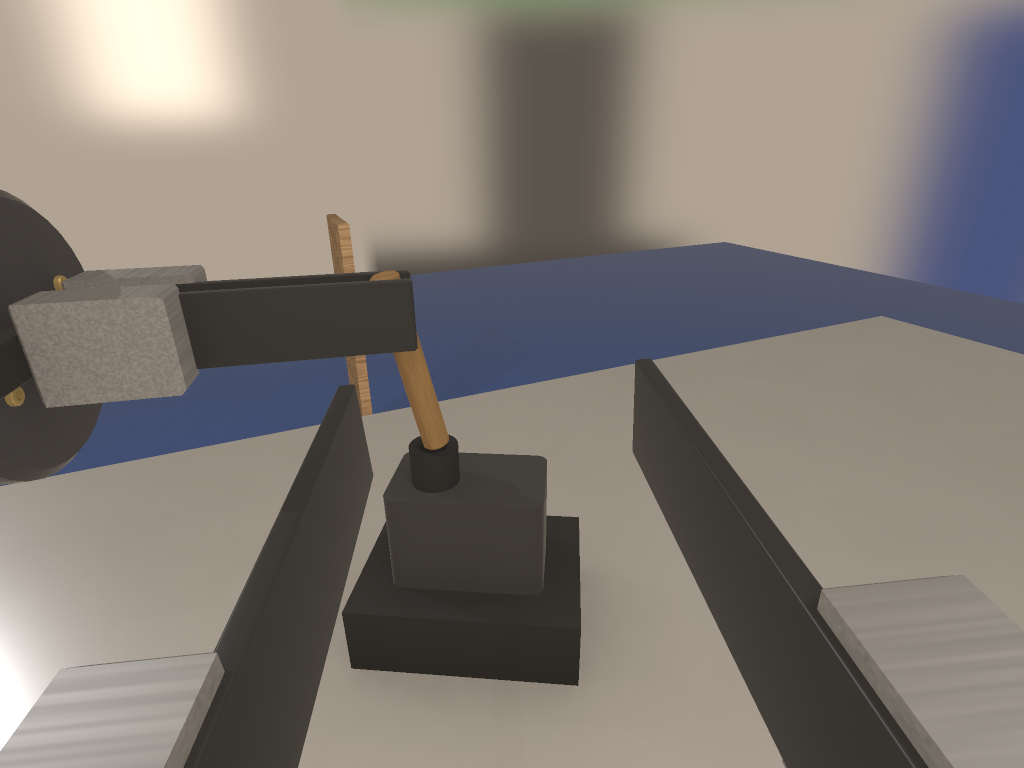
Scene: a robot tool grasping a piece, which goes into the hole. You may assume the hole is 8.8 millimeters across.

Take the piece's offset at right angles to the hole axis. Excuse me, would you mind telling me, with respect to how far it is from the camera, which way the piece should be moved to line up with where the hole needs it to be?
Farther from the camera
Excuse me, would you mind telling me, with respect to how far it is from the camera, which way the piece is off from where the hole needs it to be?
Too near the camera
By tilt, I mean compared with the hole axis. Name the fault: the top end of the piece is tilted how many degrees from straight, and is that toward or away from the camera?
2 degrees toward the camera
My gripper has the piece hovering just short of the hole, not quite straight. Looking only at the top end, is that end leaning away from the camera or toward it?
Toward the camera.
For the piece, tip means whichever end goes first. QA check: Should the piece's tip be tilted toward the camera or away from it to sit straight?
The tip should be tilted 2° toward the camera.
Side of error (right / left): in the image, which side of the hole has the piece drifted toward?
Right
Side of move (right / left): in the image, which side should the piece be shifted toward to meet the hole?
Left
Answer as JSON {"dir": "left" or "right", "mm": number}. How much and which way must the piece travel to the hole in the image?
{"dir": "left", "mm": 1}
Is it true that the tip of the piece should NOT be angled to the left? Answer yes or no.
no
